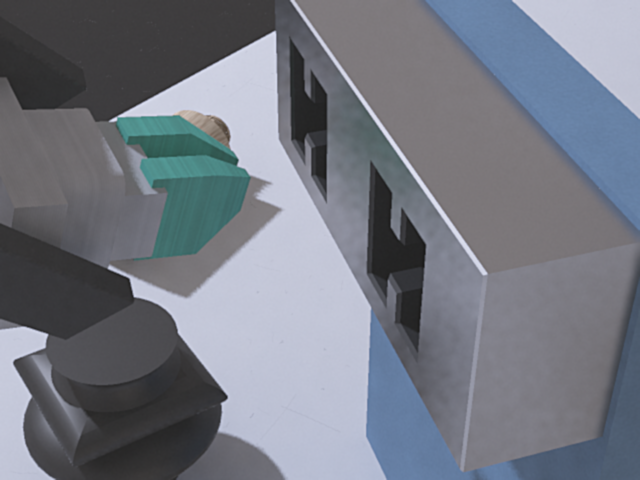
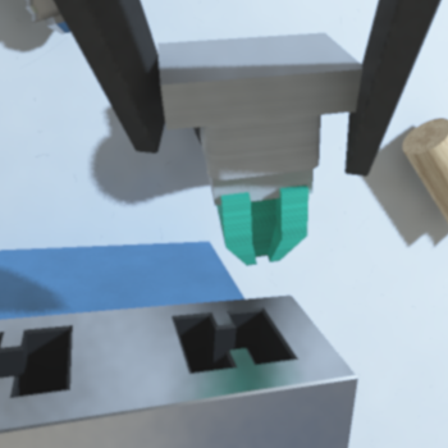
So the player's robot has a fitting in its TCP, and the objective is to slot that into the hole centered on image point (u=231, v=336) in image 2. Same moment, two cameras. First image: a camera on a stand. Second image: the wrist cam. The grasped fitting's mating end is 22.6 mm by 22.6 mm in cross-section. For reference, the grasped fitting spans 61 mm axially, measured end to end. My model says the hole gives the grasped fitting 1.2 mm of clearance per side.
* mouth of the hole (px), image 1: [307, 119]
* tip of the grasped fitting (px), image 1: [237, 181]
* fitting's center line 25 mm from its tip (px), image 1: [137, 188]
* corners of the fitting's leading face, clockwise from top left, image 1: [233, 151], [251, 177], [240, 210], [224, 184]
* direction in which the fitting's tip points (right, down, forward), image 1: [0.85, -0.09, 0.52]
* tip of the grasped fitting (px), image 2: [260, 253]
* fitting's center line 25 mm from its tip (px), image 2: [258, 181]
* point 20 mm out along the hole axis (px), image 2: [236, 264]
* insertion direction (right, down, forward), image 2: [-0.09, 0.97, 0.23]
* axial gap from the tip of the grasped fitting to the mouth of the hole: 13.0 mm
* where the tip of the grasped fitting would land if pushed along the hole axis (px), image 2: [256, 292]
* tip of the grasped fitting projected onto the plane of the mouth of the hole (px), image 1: [290, 171]
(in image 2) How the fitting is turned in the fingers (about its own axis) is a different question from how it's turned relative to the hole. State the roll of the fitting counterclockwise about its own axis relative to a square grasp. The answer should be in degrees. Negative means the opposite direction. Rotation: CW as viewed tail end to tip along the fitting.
+18
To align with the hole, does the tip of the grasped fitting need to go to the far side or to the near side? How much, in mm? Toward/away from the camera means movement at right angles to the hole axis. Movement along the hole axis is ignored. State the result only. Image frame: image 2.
25.8 mm to the near side
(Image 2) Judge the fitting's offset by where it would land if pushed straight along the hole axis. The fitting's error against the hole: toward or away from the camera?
Away
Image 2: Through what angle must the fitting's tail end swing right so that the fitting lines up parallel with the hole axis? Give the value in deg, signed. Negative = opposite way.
+6
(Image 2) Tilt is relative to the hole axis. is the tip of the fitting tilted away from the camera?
yes
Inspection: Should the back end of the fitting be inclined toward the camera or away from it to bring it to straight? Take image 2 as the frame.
The back end should be inclined 17° away from the camera.
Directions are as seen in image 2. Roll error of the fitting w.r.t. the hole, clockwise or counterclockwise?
clockwise
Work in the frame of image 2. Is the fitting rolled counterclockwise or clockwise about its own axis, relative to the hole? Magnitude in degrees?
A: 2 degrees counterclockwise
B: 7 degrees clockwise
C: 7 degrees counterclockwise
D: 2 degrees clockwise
B
